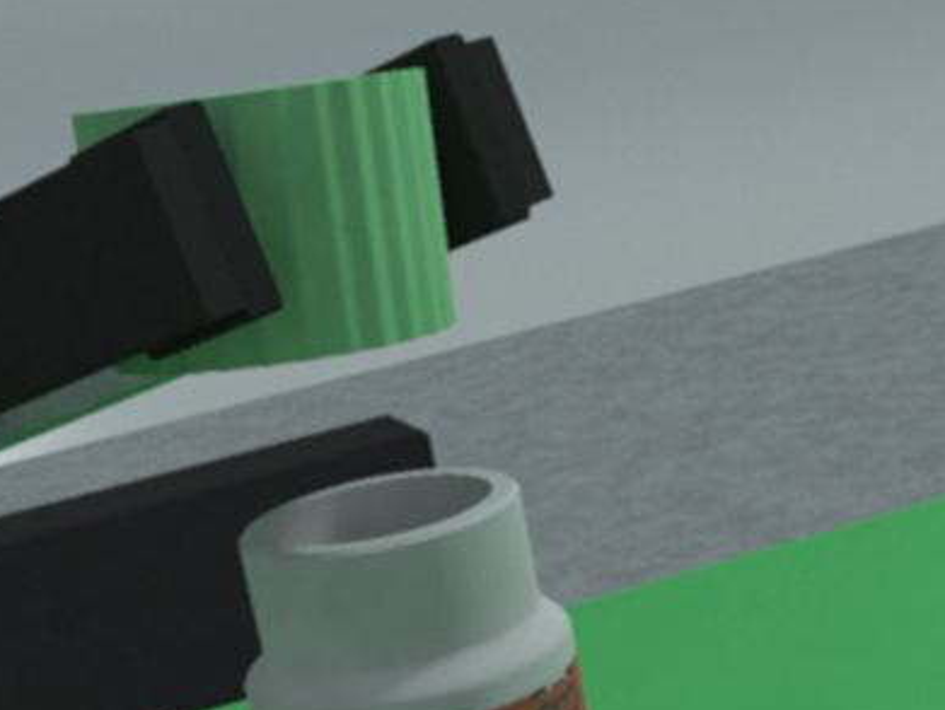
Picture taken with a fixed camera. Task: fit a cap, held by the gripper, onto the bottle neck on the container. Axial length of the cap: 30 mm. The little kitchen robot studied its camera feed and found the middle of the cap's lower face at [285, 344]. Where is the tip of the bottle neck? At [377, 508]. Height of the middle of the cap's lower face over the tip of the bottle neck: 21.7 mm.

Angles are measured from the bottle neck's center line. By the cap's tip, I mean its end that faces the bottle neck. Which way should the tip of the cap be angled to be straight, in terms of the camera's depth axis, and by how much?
Away from the camera, 4°
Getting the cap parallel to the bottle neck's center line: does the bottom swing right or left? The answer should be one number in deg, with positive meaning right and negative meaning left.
+4
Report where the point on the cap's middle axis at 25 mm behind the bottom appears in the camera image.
[254, 134]
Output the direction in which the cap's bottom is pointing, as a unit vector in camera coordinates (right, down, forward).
[0.13, 0.97, 0.23]
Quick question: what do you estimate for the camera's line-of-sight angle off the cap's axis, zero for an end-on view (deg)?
84°
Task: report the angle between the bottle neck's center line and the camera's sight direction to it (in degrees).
76°
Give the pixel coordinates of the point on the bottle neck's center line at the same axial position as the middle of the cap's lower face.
[341, 335]
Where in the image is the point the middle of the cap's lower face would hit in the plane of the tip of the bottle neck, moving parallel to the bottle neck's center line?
[322, 516]
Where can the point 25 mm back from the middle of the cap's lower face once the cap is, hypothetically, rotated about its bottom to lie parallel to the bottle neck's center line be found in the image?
[240, 137]
